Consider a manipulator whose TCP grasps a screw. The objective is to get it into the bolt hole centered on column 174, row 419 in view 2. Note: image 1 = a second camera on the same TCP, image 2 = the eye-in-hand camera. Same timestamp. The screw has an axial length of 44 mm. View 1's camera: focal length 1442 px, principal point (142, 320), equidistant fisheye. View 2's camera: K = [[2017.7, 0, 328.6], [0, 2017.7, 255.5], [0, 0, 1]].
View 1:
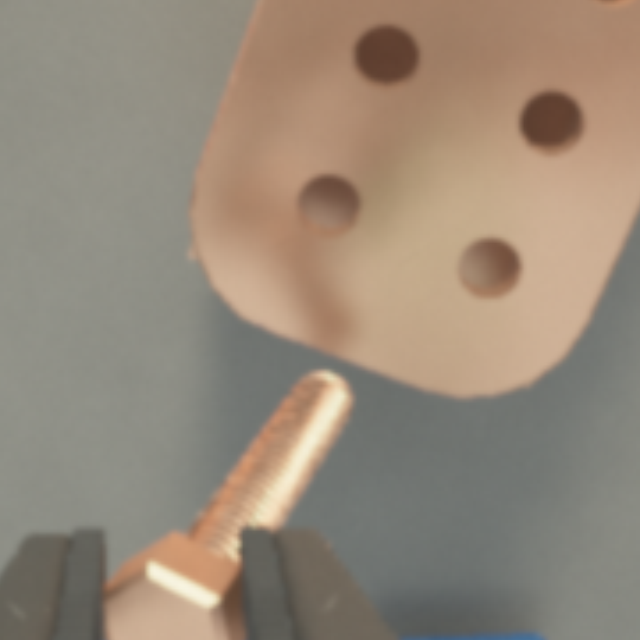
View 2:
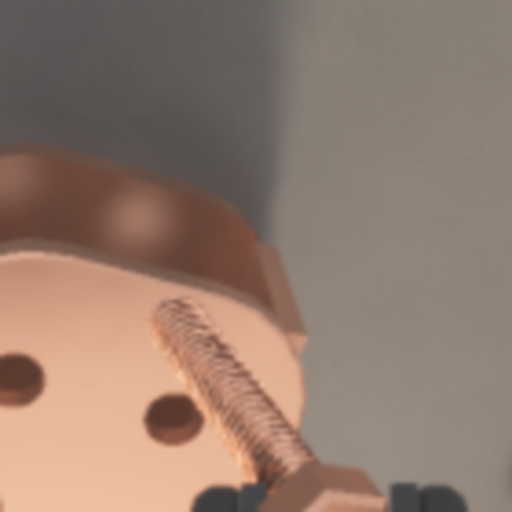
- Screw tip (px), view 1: (323, 399)
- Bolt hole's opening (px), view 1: (328, 206)
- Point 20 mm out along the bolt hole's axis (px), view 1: (318, 266)
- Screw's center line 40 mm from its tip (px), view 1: (180, 607)
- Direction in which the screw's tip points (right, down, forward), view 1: [0.37, -0.33, 0.87]
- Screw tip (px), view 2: (175, 321)
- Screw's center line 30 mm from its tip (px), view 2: (280, 467)
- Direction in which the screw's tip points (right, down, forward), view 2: [-0.36, -0.38, 0.85]
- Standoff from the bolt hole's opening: 10.0 mm
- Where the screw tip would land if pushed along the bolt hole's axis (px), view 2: (166, 277)
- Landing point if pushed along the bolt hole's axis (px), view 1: (328, 362)

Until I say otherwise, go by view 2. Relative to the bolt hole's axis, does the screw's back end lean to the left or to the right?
Right

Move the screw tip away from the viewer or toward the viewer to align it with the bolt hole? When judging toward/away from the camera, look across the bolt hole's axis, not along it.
Away

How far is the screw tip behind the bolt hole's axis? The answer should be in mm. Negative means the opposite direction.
-16.5
